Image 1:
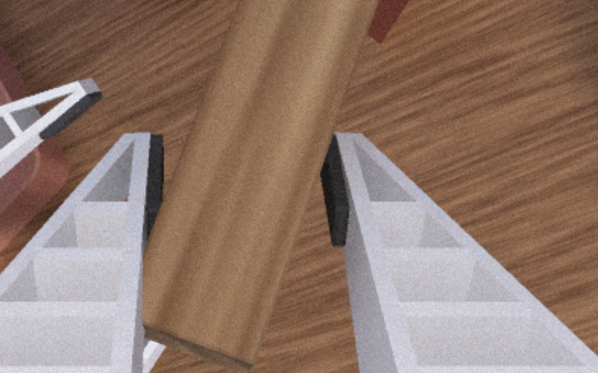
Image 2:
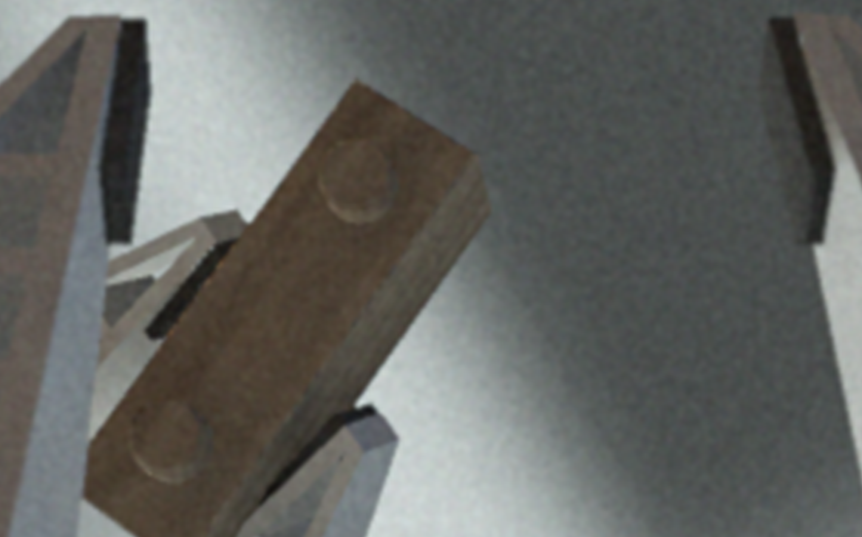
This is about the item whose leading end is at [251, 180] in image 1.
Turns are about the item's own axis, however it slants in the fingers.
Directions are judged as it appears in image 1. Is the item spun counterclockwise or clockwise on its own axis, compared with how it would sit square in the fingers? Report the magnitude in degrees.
clockwise, 20°
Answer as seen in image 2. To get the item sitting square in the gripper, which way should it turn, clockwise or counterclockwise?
clockwise
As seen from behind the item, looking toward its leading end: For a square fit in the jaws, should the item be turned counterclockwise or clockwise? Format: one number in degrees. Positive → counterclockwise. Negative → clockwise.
20
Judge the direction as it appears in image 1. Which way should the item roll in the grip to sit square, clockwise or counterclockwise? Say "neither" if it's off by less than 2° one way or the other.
counterclockwise
